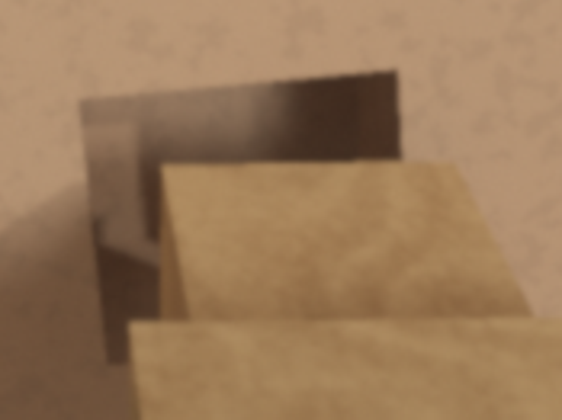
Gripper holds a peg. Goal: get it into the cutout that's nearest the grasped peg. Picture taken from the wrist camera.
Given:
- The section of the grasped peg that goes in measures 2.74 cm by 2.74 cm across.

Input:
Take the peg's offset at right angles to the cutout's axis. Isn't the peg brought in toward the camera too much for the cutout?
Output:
No
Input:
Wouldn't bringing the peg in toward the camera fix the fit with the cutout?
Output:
Yes
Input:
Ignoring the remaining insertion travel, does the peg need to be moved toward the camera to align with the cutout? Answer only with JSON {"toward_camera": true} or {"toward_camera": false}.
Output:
{"toward_camera": true}
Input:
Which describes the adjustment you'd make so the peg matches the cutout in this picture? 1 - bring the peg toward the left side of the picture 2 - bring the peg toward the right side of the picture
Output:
1
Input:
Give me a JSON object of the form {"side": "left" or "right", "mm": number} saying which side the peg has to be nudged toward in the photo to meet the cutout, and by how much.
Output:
{"side": "left", "mm": 3.4}
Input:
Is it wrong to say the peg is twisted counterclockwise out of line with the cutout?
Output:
Yes
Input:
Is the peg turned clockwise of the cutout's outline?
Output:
Yes.
